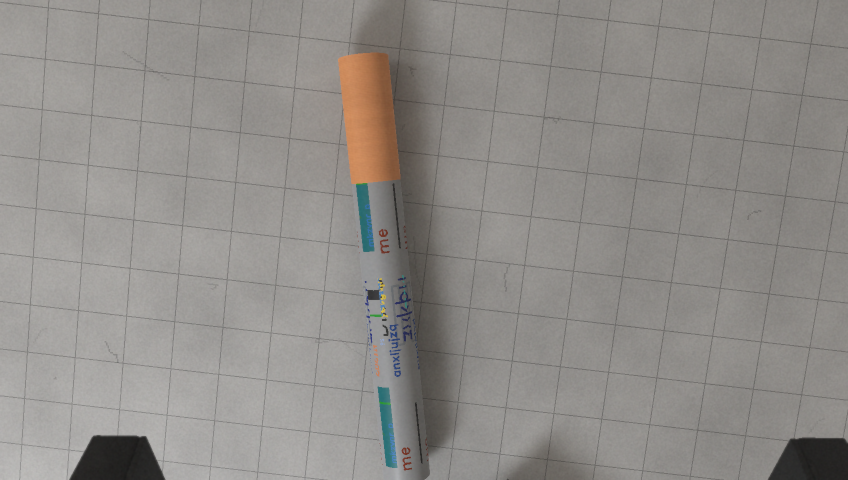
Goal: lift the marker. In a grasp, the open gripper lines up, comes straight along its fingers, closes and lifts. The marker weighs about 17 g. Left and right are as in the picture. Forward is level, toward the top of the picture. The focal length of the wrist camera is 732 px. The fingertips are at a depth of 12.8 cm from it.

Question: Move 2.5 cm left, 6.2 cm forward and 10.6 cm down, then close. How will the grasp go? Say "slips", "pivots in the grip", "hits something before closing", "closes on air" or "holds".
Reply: slips

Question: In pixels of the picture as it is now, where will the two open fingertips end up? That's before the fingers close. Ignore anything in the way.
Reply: (197, 131) and (544, 130)

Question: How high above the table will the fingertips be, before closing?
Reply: 1.8 cm
